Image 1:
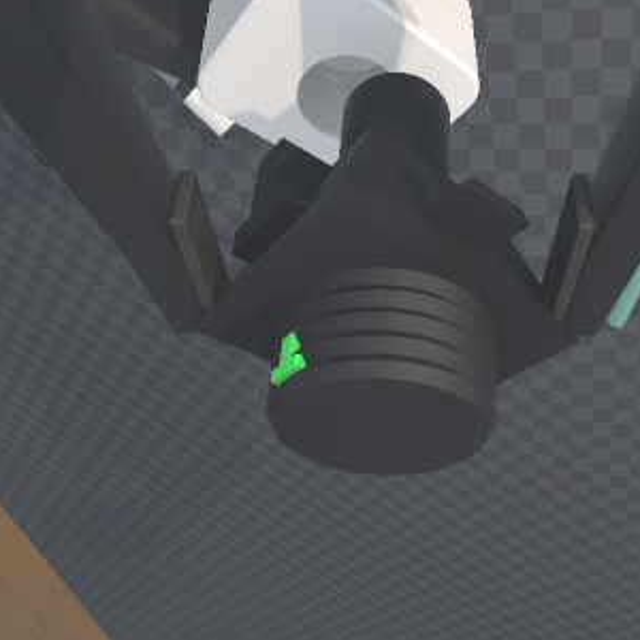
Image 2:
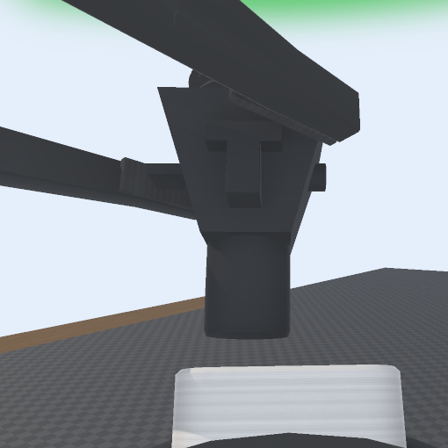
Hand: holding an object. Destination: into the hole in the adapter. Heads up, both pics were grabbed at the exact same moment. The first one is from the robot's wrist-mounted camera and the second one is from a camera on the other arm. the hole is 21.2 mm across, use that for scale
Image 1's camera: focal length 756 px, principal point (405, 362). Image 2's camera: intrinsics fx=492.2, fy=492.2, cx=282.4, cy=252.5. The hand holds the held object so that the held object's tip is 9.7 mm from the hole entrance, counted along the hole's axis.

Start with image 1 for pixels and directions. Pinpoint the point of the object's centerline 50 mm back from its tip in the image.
(386, 330)
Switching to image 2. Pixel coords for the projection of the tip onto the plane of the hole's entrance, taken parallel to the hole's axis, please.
(246, 378)
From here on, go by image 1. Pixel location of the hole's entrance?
(348, 99)
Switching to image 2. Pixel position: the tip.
(247, 336)
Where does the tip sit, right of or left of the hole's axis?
Left
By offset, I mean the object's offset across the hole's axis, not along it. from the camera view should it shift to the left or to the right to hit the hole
to the right
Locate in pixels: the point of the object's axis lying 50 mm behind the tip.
(251, 143)
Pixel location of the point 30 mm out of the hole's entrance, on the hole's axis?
(286, 247)
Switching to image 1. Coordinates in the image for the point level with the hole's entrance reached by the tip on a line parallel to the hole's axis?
(396, 81)
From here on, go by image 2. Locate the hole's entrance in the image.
(288, 376)
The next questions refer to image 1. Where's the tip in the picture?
(397, 115)
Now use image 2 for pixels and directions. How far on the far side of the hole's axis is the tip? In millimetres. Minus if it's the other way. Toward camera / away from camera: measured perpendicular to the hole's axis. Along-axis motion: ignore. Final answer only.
+4.9
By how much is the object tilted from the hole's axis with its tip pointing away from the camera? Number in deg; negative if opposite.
+3.3
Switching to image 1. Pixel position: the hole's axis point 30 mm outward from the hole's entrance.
(347, 212)
